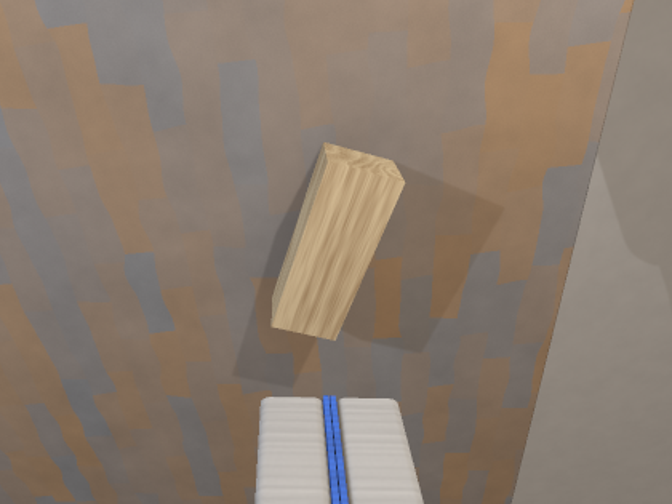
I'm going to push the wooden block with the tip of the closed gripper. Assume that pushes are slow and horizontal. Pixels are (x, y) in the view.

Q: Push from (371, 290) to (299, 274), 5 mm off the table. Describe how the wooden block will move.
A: It slides, and turns clockwise by about 35° (seen from above).

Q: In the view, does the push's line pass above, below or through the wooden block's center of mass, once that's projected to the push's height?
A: Below it

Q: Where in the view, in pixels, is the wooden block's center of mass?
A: (329, 247)
